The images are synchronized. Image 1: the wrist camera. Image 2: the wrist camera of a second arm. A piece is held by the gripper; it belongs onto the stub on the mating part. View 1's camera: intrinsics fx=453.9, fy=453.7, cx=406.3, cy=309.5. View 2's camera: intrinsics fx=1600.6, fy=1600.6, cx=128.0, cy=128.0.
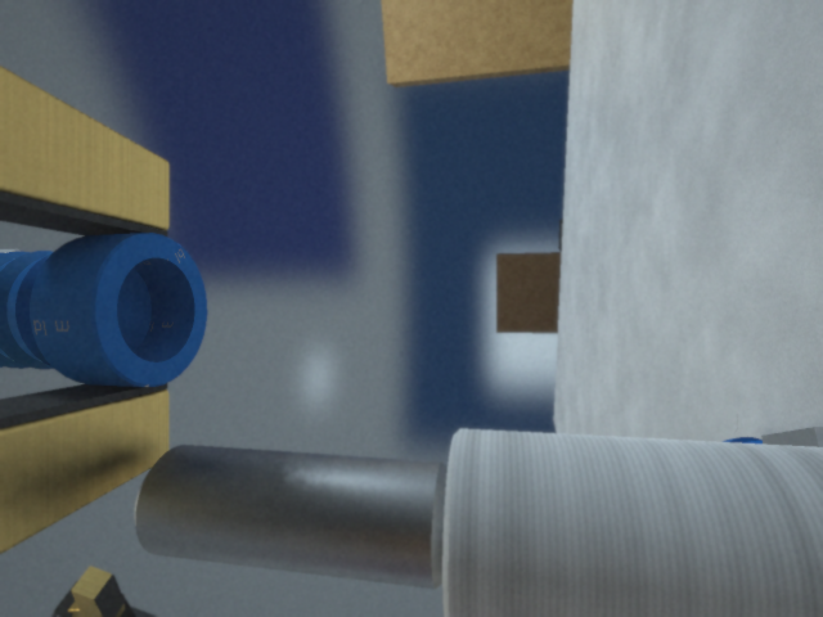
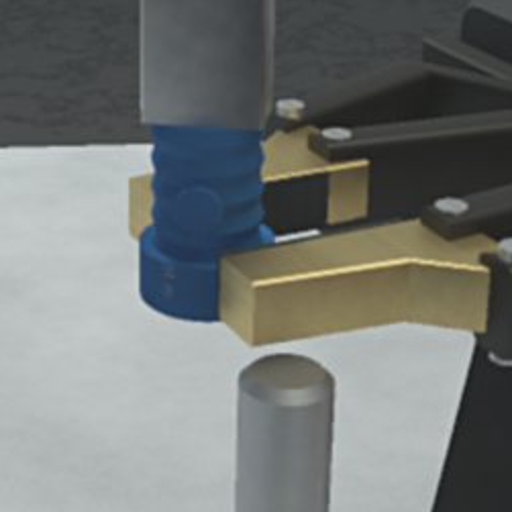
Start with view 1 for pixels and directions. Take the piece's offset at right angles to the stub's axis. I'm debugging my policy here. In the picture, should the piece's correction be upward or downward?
Downward
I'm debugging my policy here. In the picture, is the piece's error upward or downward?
Upward
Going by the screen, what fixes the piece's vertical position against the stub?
Bring it lower
